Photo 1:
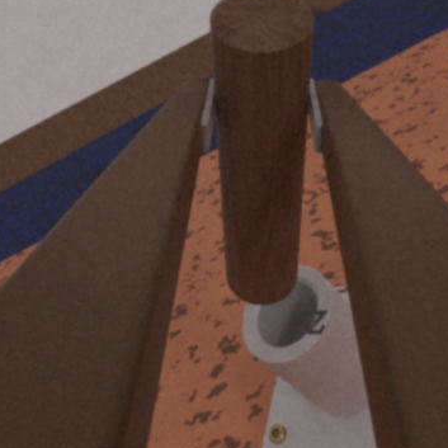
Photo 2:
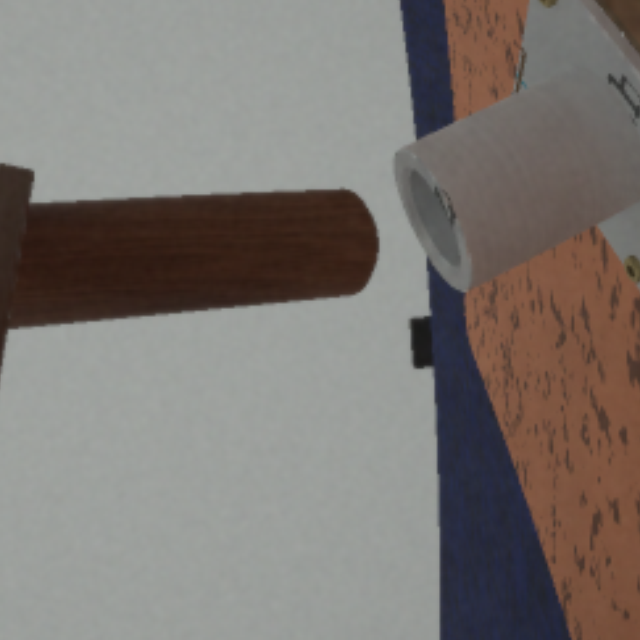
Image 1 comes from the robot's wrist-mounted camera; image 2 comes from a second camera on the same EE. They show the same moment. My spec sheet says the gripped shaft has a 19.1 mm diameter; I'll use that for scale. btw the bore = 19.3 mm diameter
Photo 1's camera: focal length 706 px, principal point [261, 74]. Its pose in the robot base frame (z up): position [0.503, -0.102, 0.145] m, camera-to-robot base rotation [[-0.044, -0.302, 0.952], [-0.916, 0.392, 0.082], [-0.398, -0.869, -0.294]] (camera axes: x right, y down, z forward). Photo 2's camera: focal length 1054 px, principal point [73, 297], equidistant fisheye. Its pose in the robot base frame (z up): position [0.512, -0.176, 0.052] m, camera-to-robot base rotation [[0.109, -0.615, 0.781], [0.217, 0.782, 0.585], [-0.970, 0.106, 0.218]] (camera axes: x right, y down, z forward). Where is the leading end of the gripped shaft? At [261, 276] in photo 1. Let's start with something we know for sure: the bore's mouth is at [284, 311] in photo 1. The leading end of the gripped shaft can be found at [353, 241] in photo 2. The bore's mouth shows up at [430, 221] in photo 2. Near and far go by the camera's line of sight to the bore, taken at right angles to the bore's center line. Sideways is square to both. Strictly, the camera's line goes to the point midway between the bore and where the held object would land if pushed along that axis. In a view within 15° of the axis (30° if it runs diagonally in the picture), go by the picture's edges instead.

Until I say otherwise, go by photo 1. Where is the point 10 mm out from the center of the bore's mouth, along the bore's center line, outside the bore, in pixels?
[266, 294]
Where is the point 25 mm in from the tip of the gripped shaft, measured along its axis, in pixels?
[261, 221]
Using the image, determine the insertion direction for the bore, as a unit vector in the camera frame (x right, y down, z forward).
[0.51, 0.65, 0.56]
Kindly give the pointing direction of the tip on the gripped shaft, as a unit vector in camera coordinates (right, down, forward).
[0.00, 0.73, 0.68]
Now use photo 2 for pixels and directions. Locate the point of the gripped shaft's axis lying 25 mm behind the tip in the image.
[233, 250]
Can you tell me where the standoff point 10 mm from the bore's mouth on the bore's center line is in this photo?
[383, 244]
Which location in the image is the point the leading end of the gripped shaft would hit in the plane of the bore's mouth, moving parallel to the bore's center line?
[423, 207]
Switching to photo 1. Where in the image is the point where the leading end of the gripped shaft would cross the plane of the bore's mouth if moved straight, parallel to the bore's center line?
[288, 301]
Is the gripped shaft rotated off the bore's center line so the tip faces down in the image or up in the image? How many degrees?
22.4° down
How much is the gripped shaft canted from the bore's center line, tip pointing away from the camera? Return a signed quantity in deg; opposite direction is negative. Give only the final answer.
+22.0
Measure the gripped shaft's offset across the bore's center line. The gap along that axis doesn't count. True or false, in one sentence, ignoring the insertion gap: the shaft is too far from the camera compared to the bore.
True, it is too far from the camera.
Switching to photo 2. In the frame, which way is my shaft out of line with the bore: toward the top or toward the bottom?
top
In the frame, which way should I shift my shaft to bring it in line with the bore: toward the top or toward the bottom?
bottom
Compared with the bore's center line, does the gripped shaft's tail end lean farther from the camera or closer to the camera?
closer
